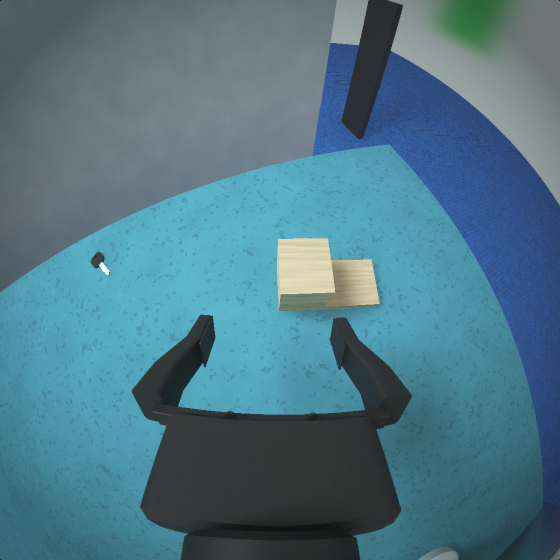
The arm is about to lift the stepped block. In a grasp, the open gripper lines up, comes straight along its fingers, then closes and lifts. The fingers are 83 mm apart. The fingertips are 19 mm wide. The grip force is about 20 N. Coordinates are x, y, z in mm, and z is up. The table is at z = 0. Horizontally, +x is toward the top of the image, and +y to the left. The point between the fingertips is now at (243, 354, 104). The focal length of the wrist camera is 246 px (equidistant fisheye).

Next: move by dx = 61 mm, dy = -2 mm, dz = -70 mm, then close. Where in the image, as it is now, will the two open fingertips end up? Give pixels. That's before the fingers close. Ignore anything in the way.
(235, 282) and (314, 284)

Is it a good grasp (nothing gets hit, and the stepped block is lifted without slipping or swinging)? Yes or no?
No

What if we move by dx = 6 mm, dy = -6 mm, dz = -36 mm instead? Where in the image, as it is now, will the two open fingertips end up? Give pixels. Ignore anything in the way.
(231, 328) and (328, 330)

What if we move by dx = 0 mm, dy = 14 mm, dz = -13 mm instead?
(200, 329) and (309, 332)

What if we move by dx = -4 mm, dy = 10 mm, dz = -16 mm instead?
(206, 334) and (314, 337)

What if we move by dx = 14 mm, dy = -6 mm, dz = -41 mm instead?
(232, 320) and (326, 322)
